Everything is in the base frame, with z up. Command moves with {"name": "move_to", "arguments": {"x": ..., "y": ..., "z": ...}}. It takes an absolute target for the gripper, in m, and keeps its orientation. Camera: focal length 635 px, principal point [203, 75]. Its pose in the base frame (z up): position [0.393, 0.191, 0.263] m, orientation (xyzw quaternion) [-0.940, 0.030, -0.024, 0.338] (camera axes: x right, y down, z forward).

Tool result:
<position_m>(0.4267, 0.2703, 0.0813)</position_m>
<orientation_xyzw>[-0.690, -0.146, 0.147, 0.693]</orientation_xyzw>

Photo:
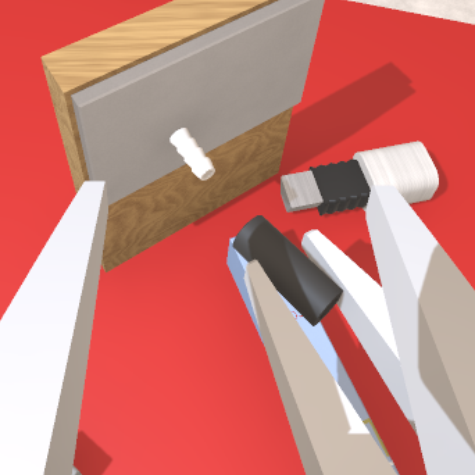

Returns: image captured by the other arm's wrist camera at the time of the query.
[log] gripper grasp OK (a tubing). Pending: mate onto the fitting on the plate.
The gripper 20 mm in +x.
{"name": "move_to", "arguments": {"x": 0.4467, "y": 0.2703, "z": 0.0813}}
